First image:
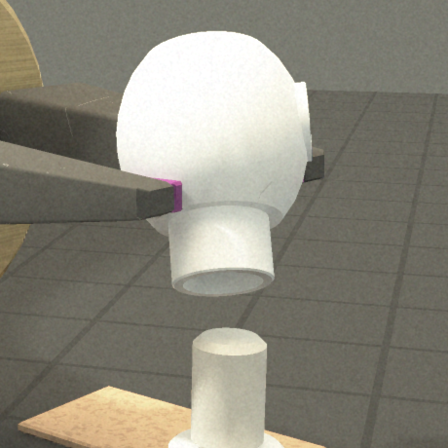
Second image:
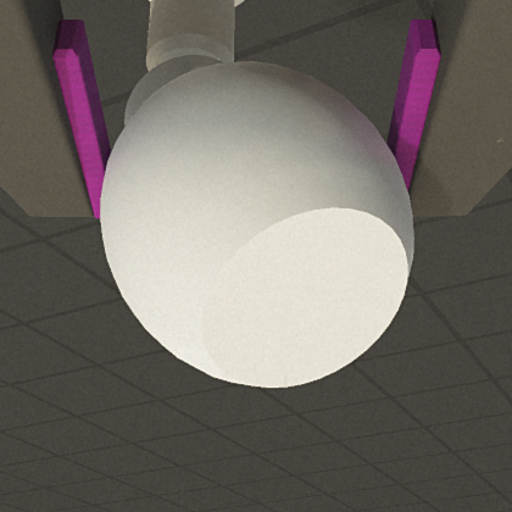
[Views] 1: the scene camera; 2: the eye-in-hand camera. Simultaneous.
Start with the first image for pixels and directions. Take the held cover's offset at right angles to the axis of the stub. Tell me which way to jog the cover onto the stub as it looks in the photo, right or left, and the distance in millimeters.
Right, 1 millimeter
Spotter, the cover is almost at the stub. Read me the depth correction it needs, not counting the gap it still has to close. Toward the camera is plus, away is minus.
+1 mm
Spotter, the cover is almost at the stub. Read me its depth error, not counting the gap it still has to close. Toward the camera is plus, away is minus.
-1 mm
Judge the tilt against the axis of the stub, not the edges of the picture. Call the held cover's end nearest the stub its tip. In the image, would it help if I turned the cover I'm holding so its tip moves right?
No
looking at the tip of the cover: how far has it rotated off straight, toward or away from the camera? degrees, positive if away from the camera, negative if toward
-30°
